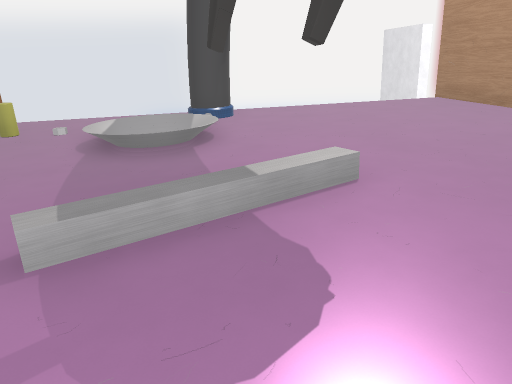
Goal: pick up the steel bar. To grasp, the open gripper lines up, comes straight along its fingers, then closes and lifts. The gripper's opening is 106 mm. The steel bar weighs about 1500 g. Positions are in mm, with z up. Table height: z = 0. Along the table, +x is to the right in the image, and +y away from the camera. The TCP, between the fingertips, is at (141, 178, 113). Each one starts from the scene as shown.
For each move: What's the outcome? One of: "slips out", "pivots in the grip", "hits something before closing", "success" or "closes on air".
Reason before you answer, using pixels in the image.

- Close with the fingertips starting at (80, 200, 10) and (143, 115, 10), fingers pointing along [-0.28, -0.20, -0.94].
Open fingertips: (187, 181) and (264, 217)
Their height above the table: 10 mm
Way in: clear.
The fingers overlap it by 18 mm from their tips.
Width at the pads: 30 mm
Once gripped, the pads press on it head-on.
Weight: about 1500 g
Center of mass: (220, 193)
The pads can hold that.
Answer: success

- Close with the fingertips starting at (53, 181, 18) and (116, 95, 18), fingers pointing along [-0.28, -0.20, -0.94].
Open fingertips: (149, 179) and (219, 217)
Their height above the table: 18 mm
Way in: clear.
The fingers overlap it by 9 mm from their tips.
Width at the pads: 30 mm
Once gripped, the pads press on it head-on.
Weight: about 1500 g
Center of mass: (220, 193)
That's more twist than the pads can resist.
Answer: pivots in the grip

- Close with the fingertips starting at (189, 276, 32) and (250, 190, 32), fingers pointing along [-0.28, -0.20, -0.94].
Open fingertips: (306, 132) and (397, 149)
Their height above the table: 32 mm
Way in: clear.
Between the pads: nothing. They close 8 mm short of it.
Answer: closes on air

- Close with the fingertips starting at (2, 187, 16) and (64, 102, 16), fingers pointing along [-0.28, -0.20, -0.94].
Open fingertips: (87, 182) and (134, 221)
Their height above the table: 16 mm
Way in: clear.
The fingers overlap it by 12 mm from their tips.
Width at the pads: 32 mm
Once gripped, the pads press on it about 10° from head-on.
Weight: about 1500 g
Center of mass: (220, 193)
That's more twist than the pads can resist.
Answer: pivots in the grip

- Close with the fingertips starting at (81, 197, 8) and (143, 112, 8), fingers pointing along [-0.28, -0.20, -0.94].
Open fingertips: (188, 184) and (266, 221)
Their height above the table: 8 mm
Way in: clear.
The fingers overlap it by 20 mm from their tips.
Width at the pads: 30 mm
Once gripped, the pads press on it head-on.
Weight: about 1500 g
Center of mass: (220, 193)
The pads can hold that.
Answer: success
